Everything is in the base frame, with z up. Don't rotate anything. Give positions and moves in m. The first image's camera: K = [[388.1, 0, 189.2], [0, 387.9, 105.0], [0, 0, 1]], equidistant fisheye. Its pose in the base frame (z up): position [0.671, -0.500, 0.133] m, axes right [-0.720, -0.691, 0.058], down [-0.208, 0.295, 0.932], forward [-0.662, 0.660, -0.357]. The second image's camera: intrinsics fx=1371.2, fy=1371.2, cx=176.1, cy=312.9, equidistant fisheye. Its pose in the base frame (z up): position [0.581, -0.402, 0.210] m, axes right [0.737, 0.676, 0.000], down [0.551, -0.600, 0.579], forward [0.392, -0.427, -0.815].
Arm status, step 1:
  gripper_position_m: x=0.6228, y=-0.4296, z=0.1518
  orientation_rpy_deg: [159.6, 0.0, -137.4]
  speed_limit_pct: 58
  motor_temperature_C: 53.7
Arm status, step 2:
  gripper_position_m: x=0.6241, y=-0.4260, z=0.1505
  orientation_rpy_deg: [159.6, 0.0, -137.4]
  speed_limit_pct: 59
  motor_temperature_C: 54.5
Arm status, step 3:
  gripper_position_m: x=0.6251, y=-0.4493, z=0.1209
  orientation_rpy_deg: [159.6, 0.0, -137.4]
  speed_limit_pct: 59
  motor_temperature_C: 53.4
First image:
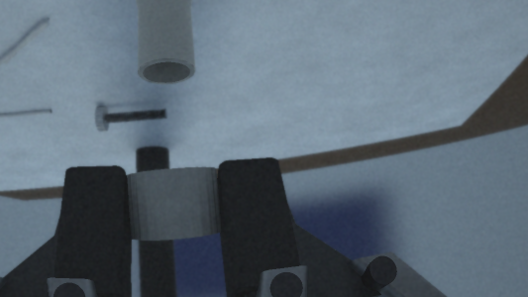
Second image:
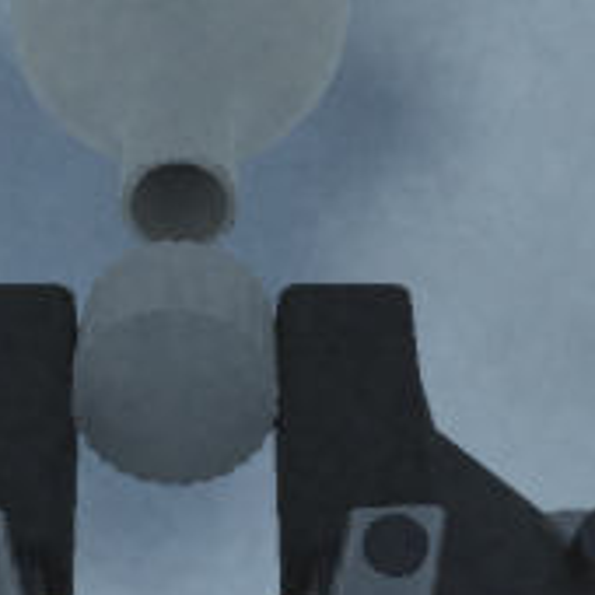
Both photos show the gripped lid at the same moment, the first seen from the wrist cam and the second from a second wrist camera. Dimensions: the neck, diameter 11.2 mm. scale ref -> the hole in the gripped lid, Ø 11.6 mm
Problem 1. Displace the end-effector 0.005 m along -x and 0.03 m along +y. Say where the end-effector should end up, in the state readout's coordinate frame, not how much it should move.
x=0.6201, y=-0.4193, z=0.1209
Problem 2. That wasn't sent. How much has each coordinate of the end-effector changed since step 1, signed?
x=0.0023, y=-0.0197, z=-0.0309
